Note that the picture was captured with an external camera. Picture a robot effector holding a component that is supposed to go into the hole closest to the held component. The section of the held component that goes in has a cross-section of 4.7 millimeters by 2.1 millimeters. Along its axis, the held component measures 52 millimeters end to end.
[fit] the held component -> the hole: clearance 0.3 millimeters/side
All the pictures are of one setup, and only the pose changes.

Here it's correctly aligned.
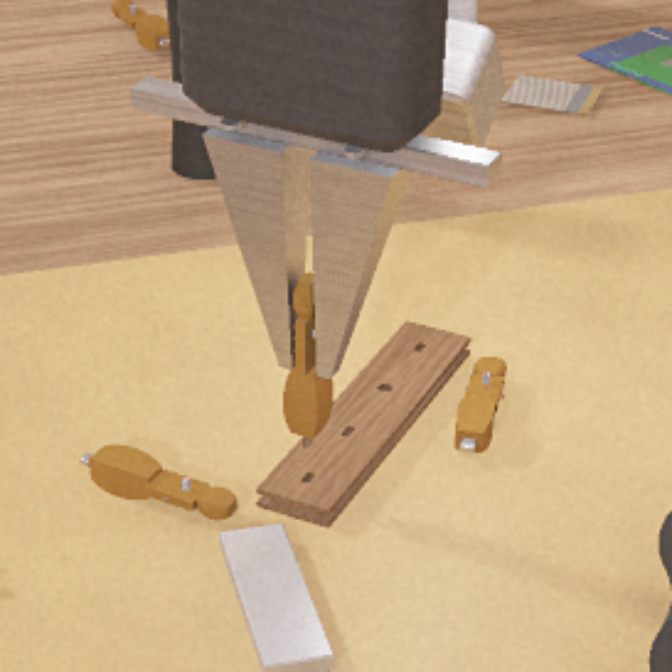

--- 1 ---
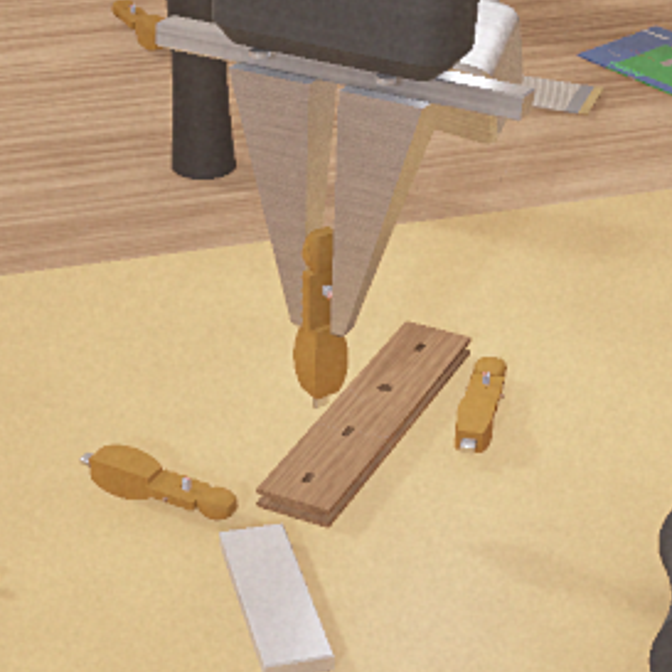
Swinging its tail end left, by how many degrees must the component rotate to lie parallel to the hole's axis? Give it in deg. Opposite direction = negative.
0
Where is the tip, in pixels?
[320, 405]
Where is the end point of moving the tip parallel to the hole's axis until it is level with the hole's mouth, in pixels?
[319, 481]
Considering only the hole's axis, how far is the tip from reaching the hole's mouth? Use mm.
26.0 mm
